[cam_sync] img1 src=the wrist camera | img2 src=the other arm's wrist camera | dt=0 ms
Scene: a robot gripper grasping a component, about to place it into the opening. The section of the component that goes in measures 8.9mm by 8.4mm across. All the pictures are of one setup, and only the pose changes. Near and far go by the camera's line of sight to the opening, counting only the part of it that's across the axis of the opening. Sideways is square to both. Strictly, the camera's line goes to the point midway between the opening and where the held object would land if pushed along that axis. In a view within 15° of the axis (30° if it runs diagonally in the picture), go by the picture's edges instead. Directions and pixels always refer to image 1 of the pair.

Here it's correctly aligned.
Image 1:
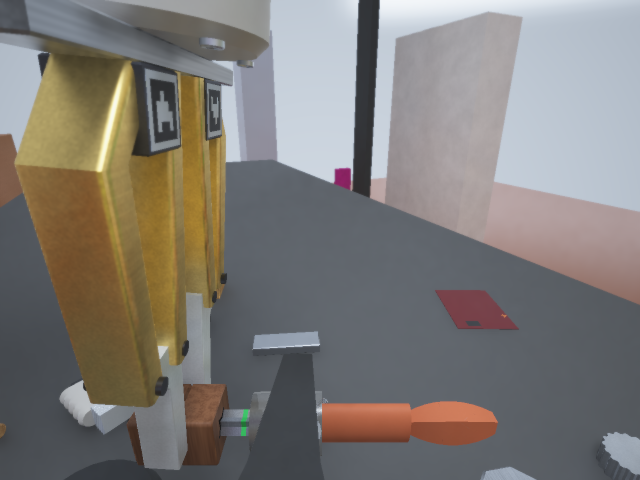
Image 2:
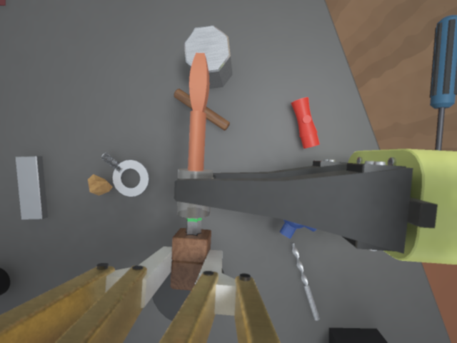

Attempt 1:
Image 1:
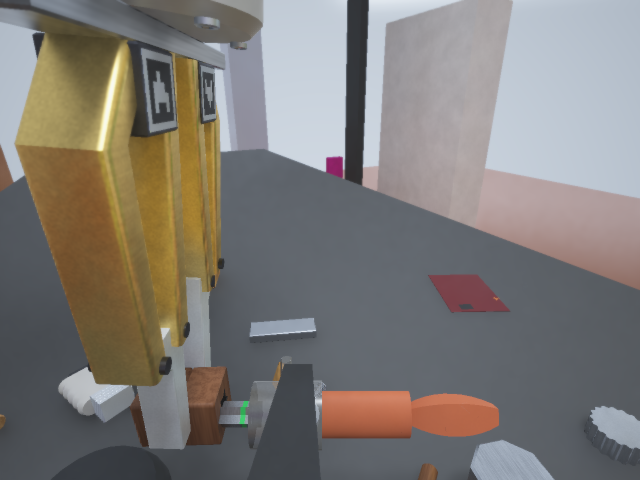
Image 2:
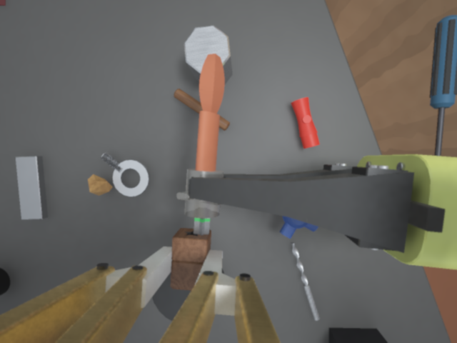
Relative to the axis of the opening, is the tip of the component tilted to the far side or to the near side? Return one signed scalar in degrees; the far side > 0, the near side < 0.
1

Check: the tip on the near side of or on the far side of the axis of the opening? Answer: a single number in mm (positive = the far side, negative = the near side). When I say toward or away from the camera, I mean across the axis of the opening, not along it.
-3

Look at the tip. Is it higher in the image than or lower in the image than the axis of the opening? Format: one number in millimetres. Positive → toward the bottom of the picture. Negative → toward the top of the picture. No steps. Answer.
4
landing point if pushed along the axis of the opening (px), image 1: [221, 414]

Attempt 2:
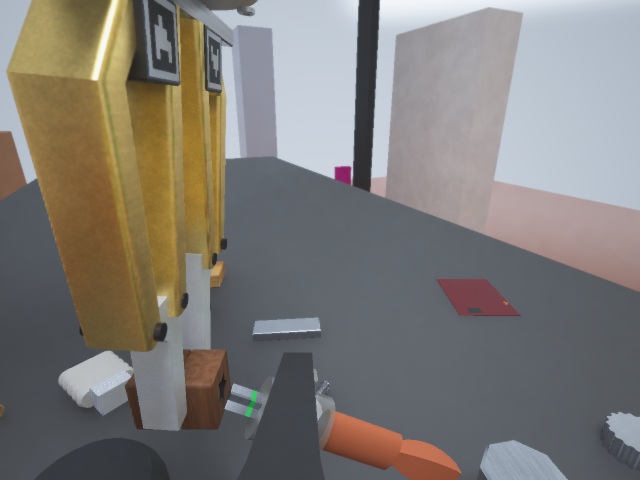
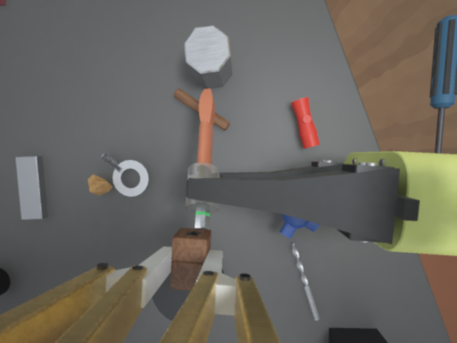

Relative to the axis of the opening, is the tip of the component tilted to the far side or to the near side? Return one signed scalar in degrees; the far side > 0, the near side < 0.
-23

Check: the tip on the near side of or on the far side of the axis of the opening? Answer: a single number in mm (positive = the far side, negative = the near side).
-4

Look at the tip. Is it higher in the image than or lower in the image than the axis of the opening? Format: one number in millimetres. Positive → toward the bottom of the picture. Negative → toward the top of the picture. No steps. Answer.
3
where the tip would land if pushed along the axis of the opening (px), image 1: [219, 396]

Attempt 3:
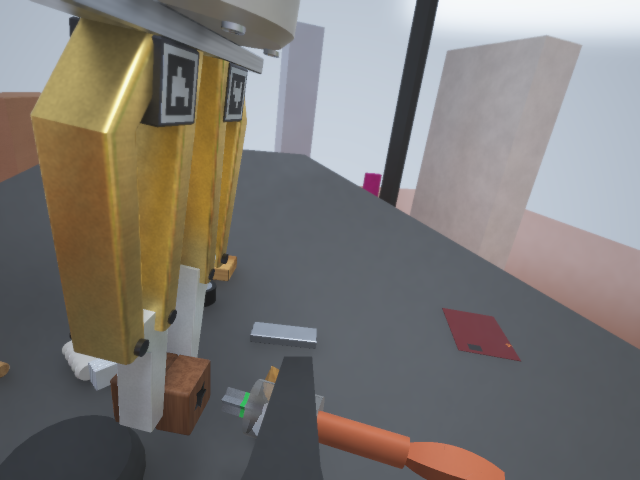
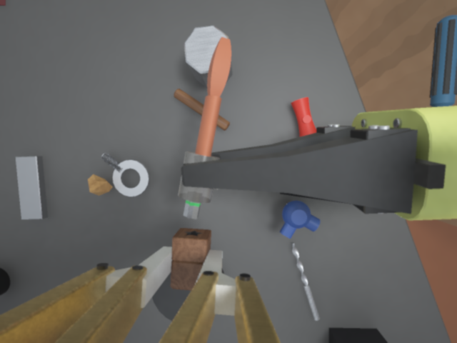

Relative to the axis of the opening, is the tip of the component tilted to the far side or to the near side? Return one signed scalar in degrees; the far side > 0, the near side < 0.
6

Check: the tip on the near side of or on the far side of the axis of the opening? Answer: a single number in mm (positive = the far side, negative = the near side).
1

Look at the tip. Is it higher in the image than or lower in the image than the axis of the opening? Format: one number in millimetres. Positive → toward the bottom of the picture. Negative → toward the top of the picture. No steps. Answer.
-1
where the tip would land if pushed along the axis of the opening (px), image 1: [202, 393]

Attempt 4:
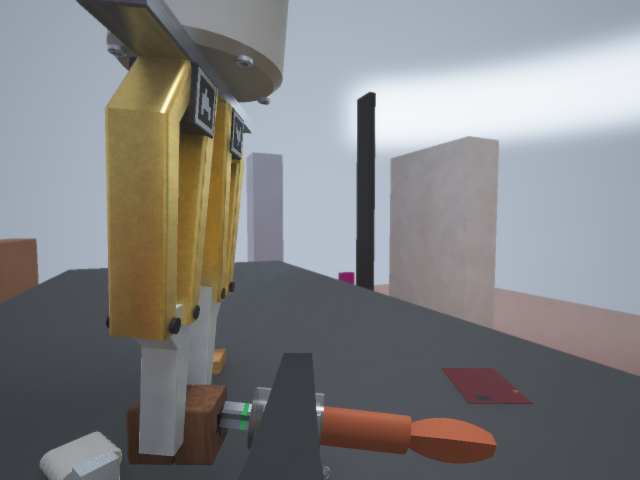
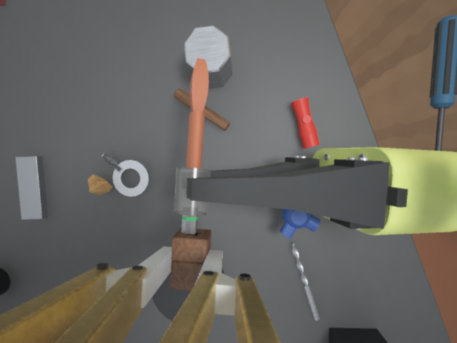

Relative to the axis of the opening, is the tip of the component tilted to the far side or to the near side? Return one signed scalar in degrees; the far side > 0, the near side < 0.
-3

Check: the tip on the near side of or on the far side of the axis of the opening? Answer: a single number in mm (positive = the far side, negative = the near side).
0

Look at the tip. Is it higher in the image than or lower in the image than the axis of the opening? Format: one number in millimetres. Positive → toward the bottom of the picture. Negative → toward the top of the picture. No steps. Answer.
-3
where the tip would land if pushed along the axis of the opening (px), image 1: [221, 414]
